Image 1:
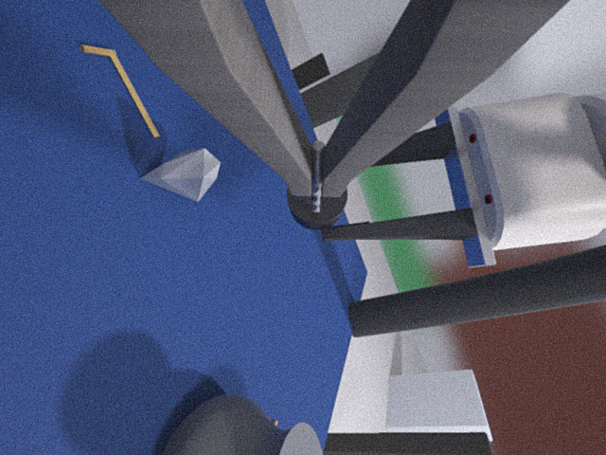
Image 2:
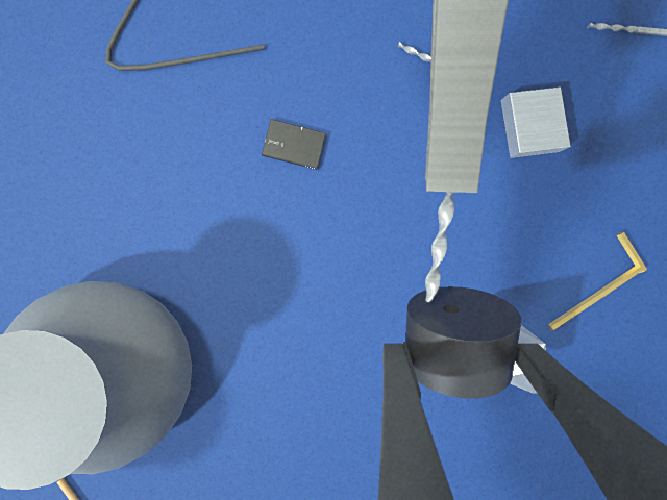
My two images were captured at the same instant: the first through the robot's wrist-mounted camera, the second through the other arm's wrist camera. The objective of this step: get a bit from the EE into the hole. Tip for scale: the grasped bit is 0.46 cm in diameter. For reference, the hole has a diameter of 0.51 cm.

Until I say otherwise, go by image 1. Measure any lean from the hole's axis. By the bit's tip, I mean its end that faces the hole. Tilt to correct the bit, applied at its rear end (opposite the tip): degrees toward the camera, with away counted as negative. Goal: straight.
5.6°
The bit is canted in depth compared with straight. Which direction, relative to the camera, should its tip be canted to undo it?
Away from the camera
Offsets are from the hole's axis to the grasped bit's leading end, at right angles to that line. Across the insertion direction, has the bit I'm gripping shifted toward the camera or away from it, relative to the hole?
It has shifted toward the camera.
